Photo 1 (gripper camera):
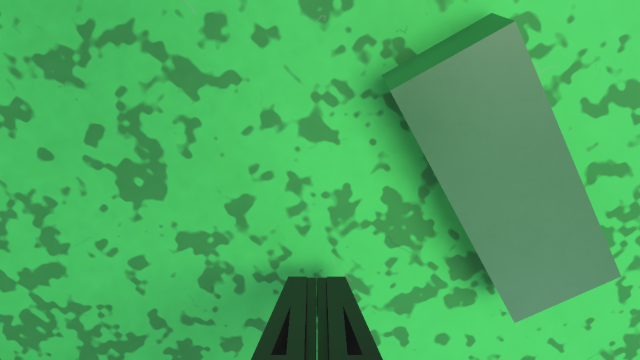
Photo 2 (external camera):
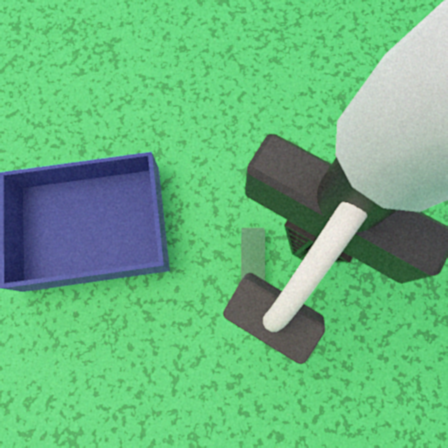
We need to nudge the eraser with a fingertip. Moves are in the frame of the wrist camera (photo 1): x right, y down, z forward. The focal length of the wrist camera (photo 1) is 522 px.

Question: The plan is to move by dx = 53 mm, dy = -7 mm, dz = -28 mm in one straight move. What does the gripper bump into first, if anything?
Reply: Nothing
